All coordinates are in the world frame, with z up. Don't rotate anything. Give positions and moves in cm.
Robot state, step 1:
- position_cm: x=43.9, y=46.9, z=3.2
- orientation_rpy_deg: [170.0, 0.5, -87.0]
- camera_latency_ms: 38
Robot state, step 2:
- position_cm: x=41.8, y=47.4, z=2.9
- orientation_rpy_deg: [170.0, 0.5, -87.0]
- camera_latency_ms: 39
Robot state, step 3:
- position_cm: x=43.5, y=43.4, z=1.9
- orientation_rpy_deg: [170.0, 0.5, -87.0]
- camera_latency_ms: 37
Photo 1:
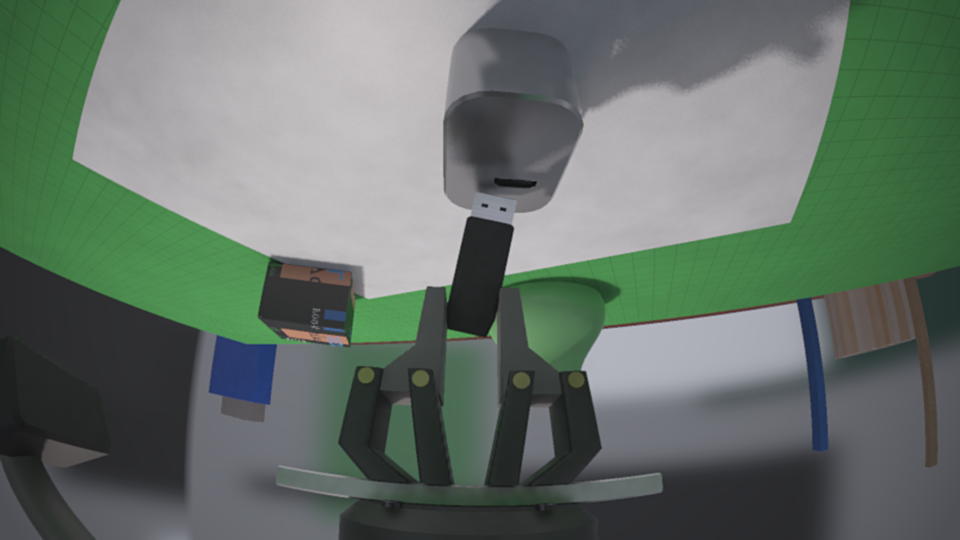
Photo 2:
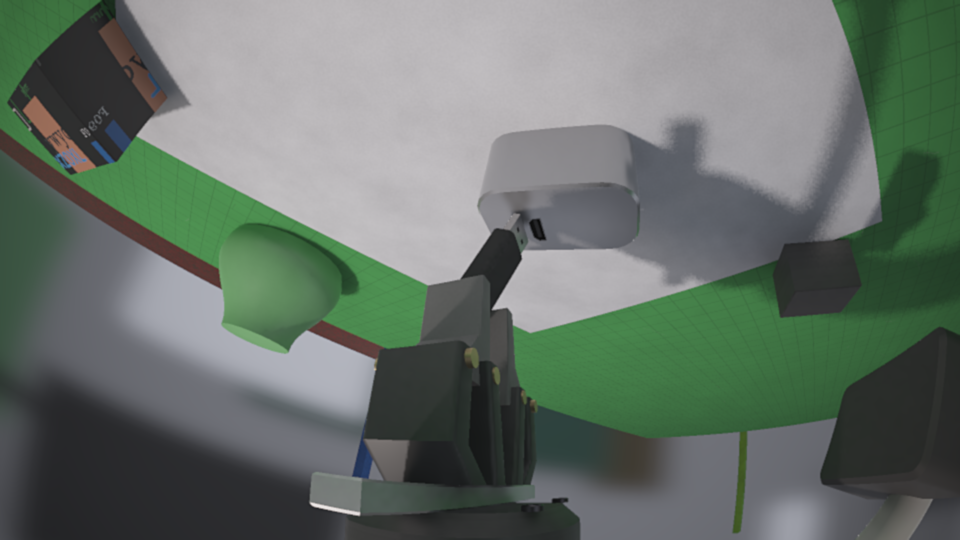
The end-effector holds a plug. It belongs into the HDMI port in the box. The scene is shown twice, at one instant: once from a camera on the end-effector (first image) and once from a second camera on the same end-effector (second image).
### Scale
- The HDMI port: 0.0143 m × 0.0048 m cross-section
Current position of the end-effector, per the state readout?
x=43.5, y=43.4, z=1.9

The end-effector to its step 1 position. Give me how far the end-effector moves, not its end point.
x=0.4, y=3.5, z=1.3

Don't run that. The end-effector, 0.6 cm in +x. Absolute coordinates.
x=44.1, y=43.4, z=1.9

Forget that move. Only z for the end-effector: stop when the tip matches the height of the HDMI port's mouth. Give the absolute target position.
x=43.5, y=43.4, z=1.6
